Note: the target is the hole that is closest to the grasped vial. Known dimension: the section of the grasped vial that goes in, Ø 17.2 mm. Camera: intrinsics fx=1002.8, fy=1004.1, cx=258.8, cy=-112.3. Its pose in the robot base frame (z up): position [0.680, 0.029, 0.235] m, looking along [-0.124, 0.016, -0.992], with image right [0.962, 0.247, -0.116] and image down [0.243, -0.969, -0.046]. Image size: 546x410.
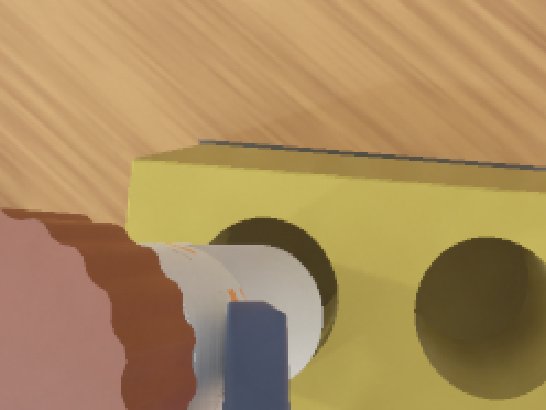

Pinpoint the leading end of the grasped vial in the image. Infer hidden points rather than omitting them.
(260, 314)

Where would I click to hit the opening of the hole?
(264, 294)

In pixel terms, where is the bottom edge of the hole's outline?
(264, 375)

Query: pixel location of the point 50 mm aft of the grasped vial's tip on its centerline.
(123, 349)

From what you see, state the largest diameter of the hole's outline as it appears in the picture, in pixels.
158 px

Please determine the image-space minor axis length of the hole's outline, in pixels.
146 px

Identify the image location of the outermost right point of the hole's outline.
(338, 296)

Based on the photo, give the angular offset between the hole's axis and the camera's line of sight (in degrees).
11°

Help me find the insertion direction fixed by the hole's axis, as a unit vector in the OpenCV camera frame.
[0.11, 0.21, 0.97]

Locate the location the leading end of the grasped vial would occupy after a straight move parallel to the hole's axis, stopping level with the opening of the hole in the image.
(262, 309)

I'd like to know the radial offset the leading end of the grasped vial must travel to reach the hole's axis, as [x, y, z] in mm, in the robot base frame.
[-0.3, 1.8, -0.3]

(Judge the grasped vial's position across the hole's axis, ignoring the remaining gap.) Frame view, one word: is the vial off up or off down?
down

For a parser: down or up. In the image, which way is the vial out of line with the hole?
down

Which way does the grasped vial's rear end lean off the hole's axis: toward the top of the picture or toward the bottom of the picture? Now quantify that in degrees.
up, 7°

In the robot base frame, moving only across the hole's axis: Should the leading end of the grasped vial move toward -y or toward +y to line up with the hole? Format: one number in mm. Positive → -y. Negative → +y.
-1.8

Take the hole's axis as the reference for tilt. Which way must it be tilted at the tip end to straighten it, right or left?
left

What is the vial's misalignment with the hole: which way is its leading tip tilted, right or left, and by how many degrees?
Right, 8 degrees

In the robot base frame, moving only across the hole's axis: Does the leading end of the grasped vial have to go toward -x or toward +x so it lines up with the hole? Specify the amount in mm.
-x, 0.3 mm

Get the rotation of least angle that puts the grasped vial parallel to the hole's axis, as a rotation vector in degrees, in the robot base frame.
[5, 9, -1]

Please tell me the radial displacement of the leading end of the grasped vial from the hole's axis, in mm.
1.8 mm
